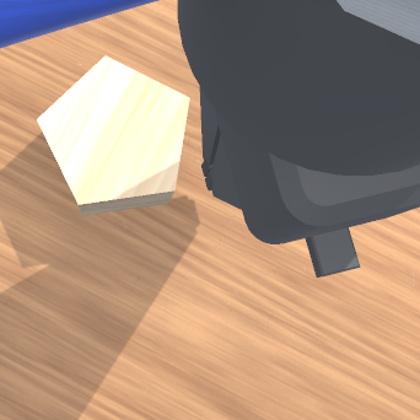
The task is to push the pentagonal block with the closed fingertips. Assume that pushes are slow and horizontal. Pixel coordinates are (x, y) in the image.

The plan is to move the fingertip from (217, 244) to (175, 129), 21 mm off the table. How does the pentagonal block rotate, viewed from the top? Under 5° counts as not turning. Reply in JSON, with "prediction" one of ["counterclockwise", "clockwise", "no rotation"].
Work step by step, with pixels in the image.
In the image, it goes mostly up.
The center of mass is at (117, 142).
The push's line passes right of the center of mass.
Pushing up, right of the center of mass, turns it counterclockwise.
Answer: {"prediction": "counterclockwise"}
